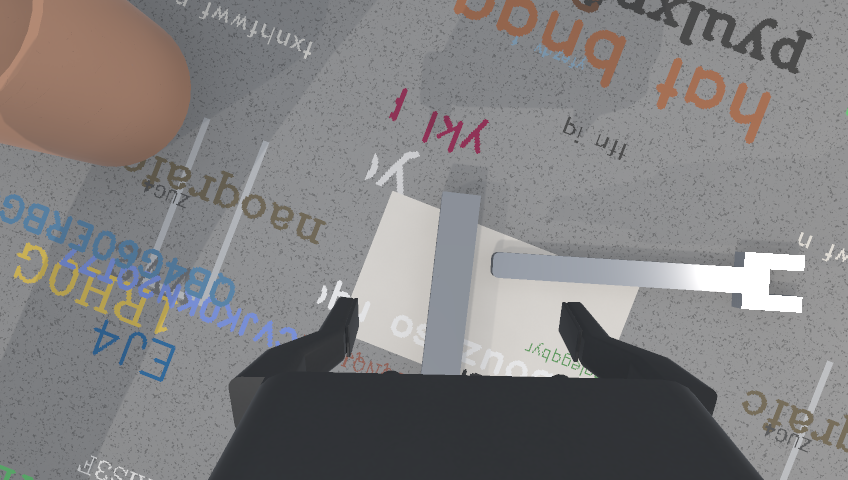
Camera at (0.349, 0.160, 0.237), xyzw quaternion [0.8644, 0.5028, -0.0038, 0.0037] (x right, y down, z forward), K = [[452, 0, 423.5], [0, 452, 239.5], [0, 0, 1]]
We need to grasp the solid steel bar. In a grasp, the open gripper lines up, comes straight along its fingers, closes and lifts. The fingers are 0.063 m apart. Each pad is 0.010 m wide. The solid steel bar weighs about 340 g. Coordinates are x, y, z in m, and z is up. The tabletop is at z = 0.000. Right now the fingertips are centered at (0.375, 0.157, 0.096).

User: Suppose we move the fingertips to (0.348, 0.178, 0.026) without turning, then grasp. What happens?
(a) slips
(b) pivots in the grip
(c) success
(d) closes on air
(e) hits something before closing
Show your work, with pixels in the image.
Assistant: Open fingertips: (393, 216) and (528, 219)
Their height above the table: 0.026 m
Way in: clear.
Between the pads: nothing. They close 0.006 m short of it.
Answer: d

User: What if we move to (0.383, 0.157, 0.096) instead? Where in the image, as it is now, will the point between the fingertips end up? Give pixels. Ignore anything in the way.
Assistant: (472, 337)

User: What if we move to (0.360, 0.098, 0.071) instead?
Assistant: (296, 346)

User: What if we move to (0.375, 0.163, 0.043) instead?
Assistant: (464, 286)

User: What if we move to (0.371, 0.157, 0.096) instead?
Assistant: (453, 304)

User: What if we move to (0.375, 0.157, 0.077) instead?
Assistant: (455, 305)

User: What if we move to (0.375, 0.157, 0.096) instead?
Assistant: (459, 314)

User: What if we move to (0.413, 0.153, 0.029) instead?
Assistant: (485, 367)

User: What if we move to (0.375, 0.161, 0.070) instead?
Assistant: (464, 297)
